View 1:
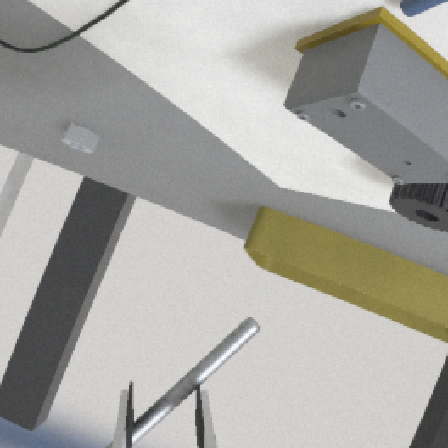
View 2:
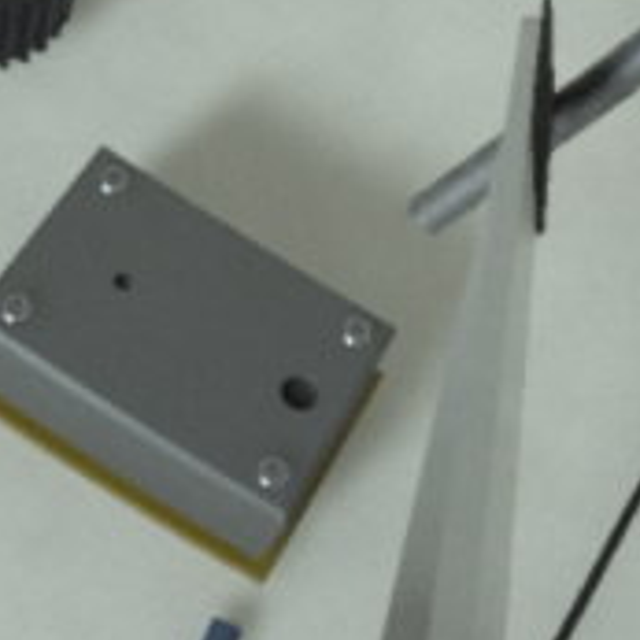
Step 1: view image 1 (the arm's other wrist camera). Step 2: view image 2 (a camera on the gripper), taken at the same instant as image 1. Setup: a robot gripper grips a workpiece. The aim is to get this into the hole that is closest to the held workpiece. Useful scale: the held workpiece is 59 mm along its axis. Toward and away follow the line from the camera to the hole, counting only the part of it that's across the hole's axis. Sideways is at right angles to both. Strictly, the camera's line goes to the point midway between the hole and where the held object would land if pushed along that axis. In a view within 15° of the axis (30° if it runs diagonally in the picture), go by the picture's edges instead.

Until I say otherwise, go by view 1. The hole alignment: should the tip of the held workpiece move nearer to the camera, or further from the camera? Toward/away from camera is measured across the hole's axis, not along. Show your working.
View 1: leading end at (255, 322), hole at (336, 112)
View 2: leading end at (422, 218), hole at (299, 392)
Let g be the gap along the axis, d the offset away from view 1's camera, and s the offset to the right in view 1
s ≈ 0.1 mm
In view 1 it looks 60.5 mm out along the axis: 0.92 g + 0.39 d = 60.5
In view 2 it looks 25.0 mm out along the axis: 0.41 g + 0.78 d - 0.46 s = 25.0
Solving: g = 67.1 mm, d = -3.2 mm
Answer: Further
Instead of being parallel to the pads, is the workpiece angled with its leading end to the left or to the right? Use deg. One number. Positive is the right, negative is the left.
45
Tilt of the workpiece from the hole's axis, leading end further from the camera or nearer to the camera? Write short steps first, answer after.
If it were straight, the workpiece would be seen about 89° from end-on
It's seen about 94° from end-on
Its rear end leans 94 - 89 = 5° further from the camera, so its leading end points nearer to the camera
Answer: Nearer
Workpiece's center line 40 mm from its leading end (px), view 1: (153, 416)
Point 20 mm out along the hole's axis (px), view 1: (314, 171)
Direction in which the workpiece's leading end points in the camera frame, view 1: [0.71, -0.69, -0.17]
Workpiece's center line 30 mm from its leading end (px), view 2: (602, 87)
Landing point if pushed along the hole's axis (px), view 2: (300, 414)
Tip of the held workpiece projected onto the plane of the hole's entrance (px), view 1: (338, 108)
